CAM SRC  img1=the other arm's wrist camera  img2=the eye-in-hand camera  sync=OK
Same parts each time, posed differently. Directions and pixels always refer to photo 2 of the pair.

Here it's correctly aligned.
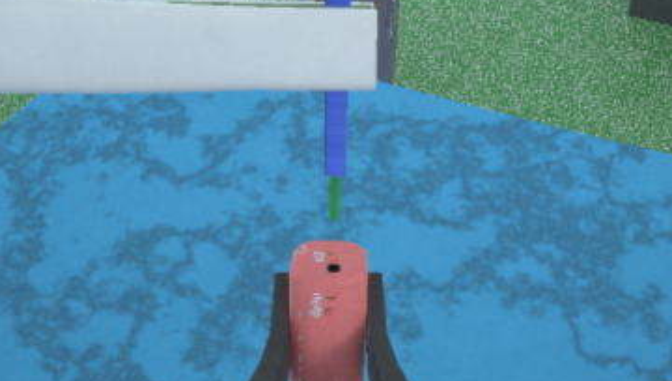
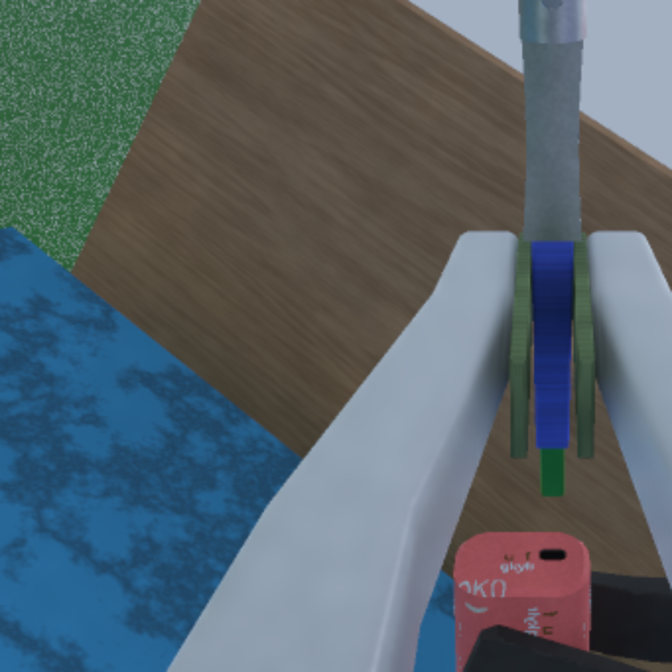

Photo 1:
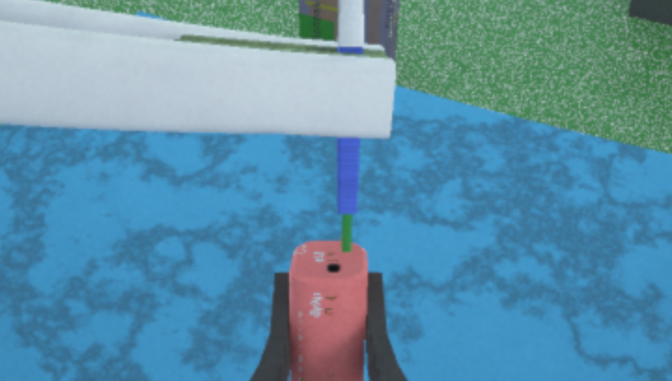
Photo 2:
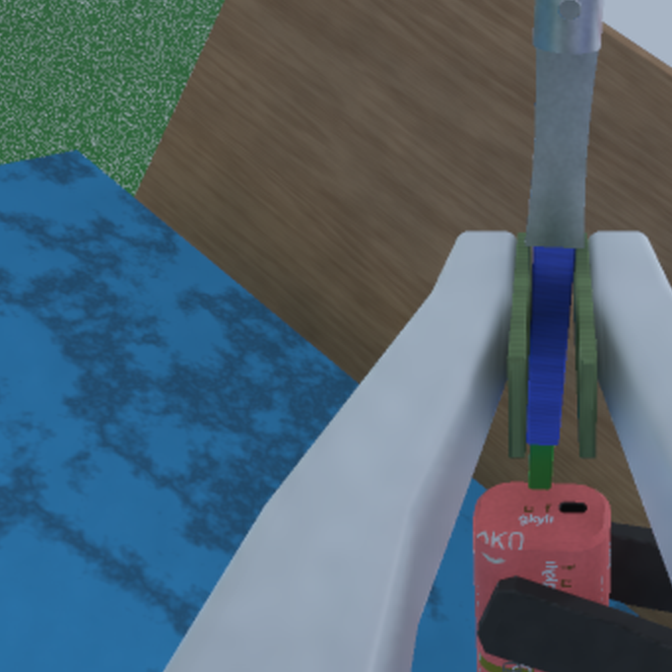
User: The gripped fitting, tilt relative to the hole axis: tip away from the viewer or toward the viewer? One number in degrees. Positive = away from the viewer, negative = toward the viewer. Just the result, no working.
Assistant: 0
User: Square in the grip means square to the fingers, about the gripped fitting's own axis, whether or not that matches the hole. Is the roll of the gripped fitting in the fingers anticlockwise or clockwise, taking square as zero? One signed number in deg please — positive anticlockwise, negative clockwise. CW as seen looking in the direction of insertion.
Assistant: 0
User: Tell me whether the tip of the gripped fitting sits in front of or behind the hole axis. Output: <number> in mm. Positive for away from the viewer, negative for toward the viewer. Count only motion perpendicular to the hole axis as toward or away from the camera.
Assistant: 2.5
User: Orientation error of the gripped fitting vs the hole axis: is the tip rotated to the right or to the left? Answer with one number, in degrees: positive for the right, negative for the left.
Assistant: -3

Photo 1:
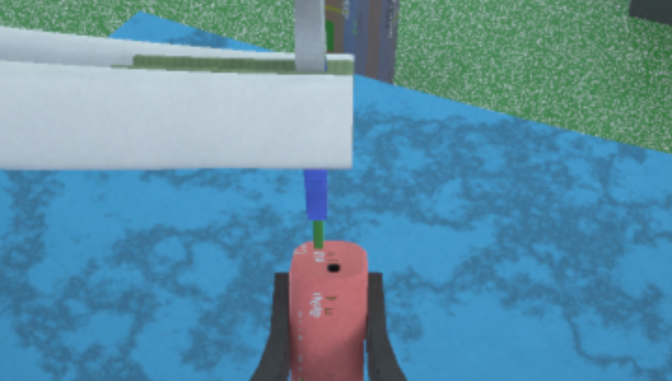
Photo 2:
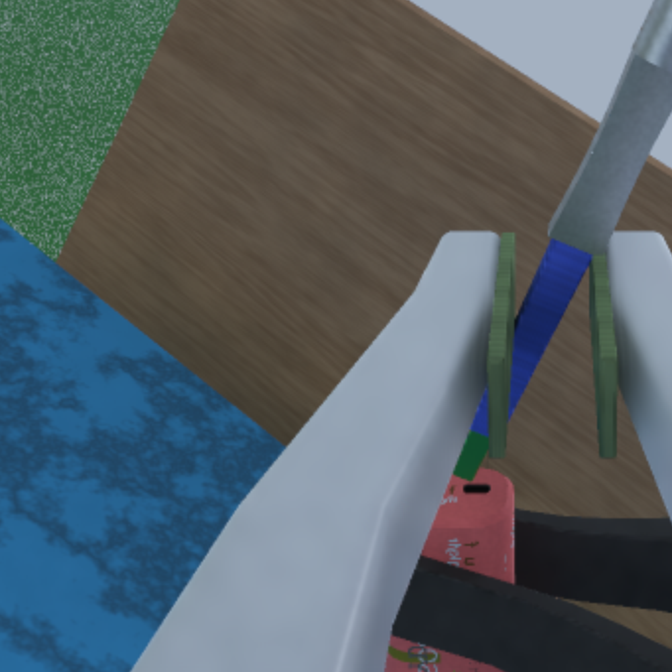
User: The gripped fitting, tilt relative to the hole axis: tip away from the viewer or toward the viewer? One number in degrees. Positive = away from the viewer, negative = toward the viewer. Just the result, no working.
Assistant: 3
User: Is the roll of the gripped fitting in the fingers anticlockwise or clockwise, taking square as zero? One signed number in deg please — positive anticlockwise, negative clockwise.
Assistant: 0
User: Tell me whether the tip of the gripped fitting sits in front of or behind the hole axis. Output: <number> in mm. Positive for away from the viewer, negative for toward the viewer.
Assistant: -2.8
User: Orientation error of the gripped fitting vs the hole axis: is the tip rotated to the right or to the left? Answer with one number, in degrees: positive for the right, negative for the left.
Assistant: -24

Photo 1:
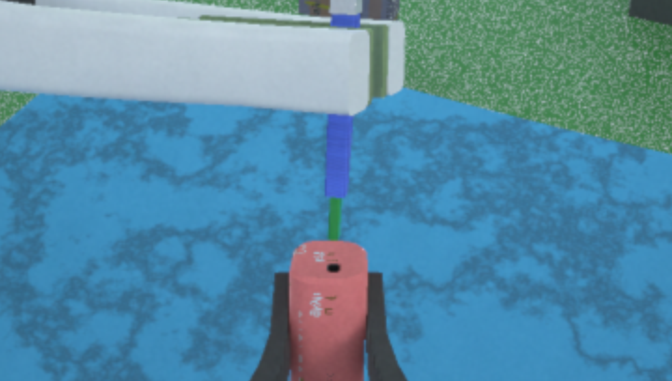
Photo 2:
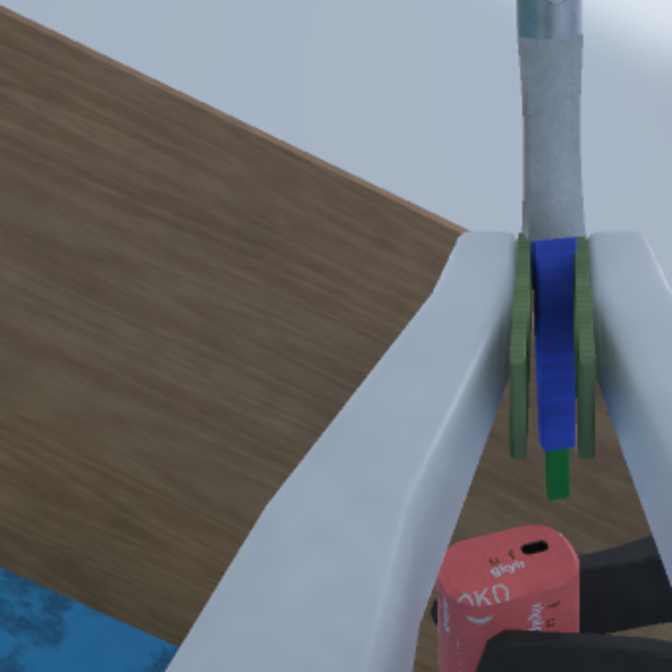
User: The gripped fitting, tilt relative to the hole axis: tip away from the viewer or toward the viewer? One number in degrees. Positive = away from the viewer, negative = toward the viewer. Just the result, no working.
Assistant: -2
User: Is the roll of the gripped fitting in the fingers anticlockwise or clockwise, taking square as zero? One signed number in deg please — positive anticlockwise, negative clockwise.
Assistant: 14
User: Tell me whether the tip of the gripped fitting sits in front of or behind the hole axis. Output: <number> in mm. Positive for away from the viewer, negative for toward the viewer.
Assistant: 1.3
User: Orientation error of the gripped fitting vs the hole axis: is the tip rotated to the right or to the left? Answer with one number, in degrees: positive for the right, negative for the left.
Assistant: 1

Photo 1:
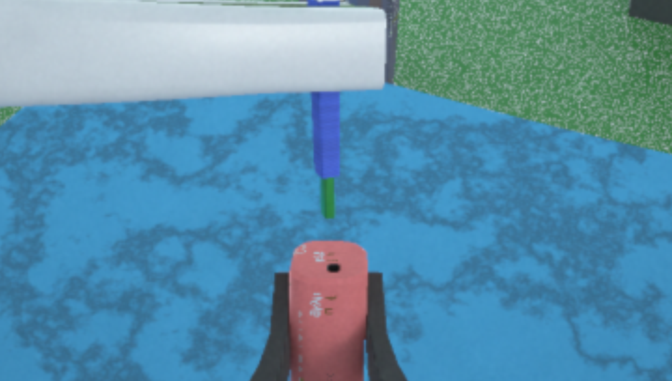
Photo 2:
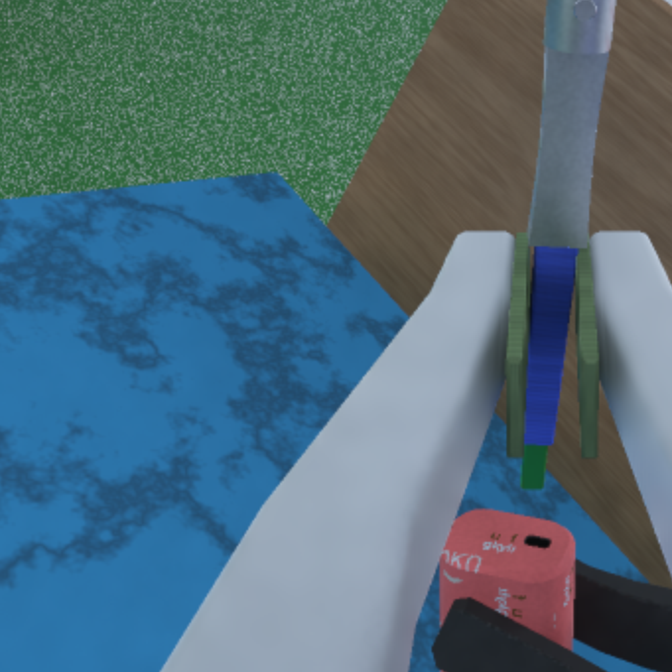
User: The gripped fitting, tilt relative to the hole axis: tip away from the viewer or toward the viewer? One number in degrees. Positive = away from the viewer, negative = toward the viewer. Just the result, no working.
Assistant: 3
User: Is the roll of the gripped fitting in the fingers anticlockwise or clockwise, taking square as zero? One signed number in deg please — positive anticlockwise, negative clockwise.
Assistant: 4
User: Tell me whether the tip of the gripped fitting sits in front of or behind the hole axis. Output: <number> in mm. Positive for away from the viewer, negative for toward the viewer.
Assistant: -1.1
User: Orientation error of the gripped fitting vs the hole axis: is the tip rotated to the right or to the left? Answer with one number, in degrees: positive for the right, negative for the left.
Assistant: -4
